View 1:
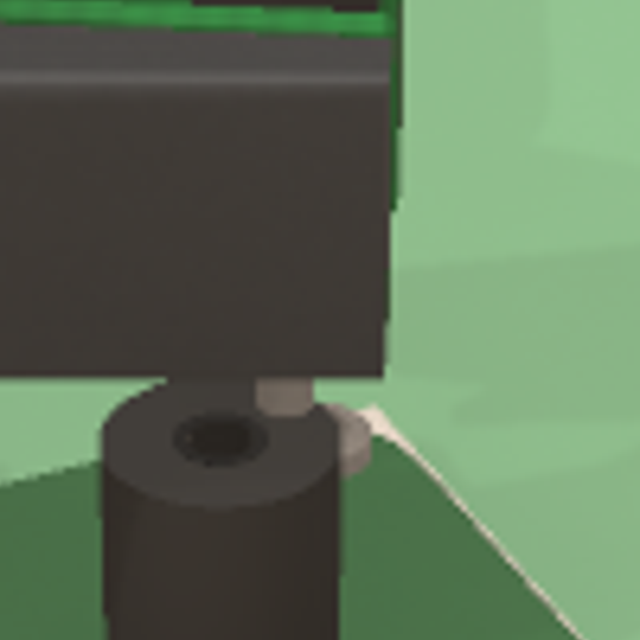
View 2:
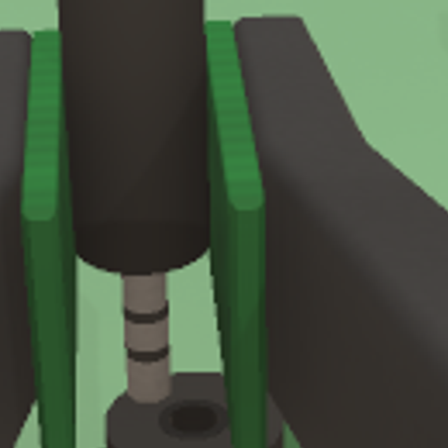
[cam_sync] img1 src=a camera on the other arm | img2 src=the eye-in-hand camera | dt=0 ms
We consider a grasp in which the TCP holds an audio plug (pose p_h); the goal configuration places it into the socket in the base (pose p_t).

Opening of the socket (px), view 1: (220, 439)
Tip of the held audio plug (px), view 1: (284, 408)
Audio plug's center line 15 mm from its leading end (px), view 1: (284, 187)
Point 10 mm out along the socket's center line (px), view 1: (219, 293)
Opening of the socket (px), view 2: (193, 419)
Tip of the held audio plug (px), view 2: (149, 395)
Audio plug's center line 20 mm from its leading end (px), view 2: (139, 170)
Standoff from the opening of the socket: 0.1 mm
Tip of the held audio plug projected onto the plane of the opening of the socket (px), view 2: (149, 397)
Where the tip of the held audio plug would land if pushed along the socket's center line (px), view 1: (284, 410)

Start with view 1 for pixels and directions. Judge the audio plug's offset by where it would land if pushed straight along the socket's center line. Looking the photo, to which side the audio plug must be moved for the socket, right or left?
Left

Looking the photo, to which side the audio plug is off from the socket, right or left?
Right

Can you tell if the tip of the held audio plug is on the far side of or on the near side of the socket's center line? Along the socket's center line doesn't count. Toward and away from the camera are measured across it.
Far side

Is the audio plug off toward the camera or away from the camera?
away from the camera

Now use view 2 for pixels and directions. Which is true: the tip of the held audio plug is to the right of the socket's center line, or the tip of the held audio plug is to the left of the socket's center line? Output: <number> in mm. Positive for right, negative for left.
-3.4

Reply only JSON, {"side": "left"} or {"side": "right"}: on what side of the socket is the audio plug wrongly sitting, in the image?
{"side": "left"}

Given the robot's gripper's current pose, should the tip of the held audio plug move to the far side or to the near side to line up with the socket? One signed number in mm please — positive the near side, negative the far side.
3.5
